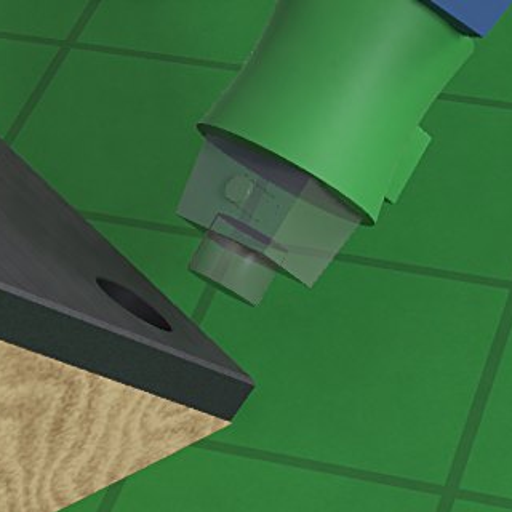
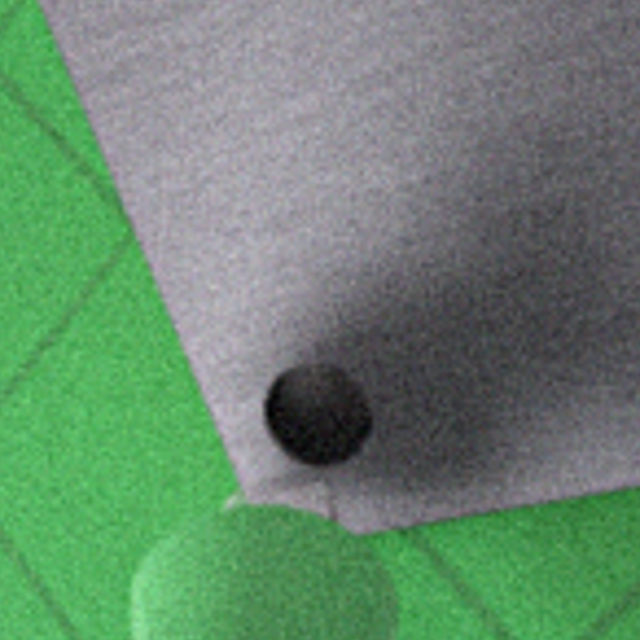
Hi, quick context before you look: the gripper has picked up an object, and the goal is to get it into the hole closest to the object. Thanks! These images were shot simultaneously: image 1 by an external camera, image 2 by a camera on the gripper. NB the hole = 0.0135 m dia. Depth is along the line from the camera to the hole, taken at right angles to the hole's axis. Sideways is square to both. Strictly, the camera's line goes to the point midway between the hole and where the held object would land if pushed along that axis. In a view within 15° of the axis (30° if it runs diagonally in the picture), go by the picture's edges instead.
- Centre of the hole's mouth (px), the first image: [134, 304]
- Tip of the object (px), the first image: [221, 287]
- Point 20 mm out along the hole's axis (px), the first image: [210, 192]
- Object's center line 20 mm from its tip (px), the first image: [288, 170]
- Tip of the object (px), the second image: [272, 517]
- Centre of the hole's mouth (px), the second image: [317, 418]
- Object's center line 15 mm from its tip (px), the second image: [266, 594]
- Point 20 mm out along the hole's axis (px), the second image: [266, 504]
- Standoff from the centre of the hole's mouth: 9.0 mm
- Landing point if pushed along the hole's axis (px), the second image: [294, 479]
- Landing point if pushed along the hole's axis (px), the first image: [187, 337]
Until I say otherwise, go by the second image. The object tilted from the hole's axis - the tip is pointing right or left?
Left
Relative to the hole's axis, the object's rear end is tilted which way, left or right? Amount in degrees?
14° right
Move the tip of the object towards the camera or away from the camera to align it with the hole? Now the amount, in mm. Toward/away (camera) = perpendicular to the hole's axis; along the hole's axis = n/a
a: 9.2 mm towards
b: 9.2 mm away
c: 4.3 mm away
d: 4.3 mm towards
a
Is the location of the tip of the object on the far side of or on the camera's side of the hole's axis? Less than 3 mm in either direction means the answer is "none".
Far side
